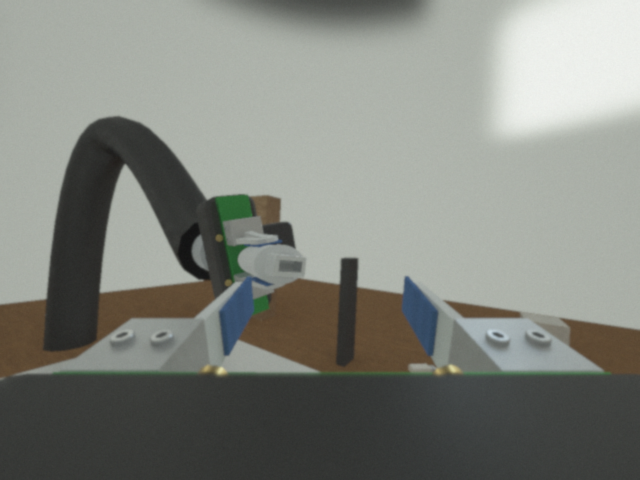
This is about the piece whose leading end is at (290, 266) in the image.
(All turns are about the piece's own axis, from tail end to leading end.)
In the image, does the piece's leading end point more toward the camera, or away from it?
Toward
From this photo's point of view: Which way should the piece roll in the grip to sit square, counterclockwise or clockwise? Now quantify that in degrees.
Counterclockwise, 18.4 degrees
